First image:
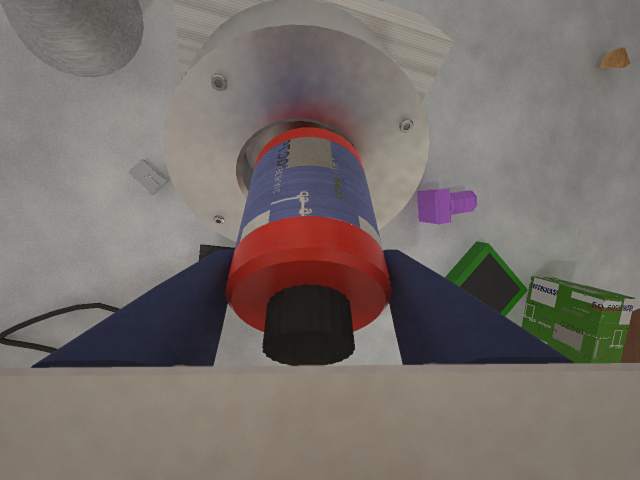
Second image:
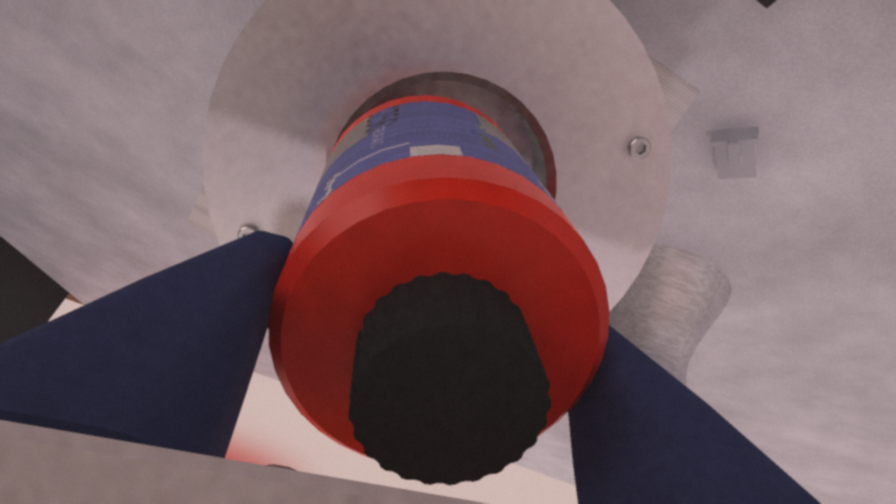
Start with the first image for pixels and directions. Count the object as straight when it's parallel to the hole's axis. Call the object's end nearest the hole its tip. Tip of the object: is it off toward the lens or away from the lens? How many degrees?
Away from the lens, 2°
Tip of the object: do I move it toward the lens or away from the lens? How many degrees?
Toward the lens, 2°
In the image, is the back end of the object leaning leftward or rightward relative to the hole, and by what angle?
Leftward, 3°
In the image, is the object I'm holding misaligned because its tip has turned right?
Yes
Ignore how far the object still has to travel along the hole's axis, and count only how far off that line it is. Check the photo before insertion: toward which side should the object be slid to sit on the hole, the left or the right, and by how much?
The left, 4.2 mm
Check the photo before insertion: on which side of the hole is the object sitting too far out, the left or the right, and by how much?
The right, 4.2 mm
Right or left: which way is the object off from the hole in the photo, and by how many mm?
Right, 4.2 mm
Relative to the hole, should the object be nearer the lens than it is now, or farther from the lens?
Farther
